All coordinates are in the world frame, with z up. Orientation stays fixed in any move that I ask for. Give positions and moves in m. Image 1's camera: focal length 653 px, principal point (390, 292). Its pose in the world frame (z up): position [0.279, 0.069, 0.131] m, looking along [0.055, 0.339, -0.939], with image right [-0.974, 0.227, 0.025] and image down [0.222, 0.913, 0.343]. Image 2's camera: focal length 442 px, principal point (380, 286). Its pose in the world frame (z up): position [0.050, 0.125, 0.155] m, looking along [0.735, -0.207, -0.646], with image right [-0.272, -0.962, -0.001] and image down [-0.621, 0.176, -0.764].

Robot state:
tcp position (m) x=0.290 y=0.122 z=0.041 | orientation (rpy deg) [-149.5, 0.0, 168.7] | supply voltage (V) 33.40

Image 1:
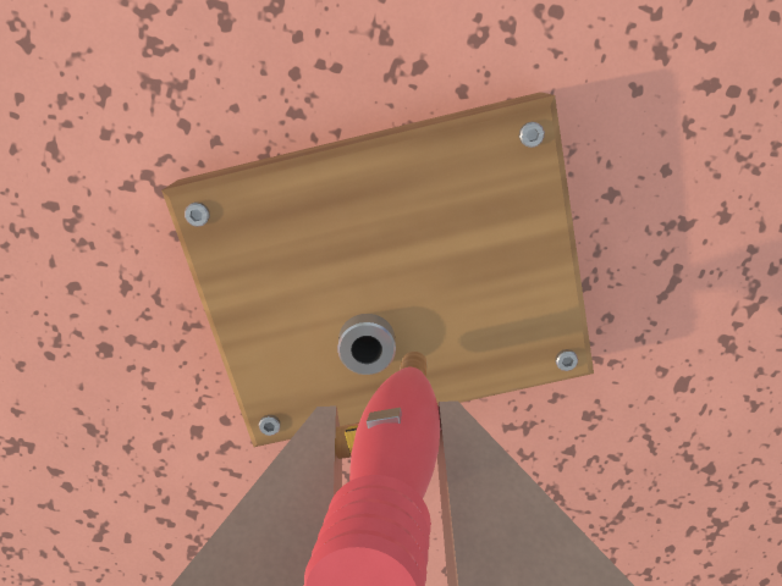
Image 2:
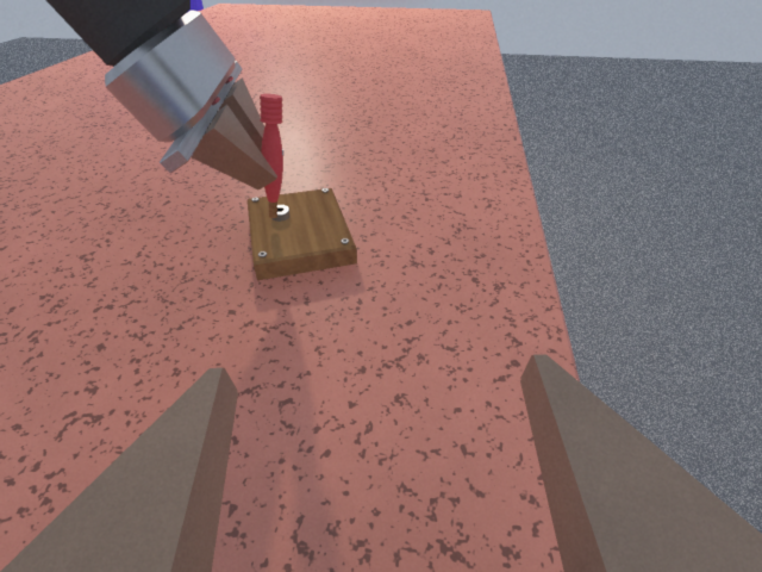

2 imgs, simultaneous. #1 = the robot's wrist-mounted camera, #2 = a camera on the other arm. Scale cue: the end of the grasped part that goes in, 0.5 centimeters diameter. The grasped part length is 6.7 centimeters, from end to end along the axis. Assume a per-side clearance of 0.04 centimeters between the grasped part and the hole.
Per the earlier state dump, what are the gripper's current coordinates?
x=0.290 y=0.122 z=0.041
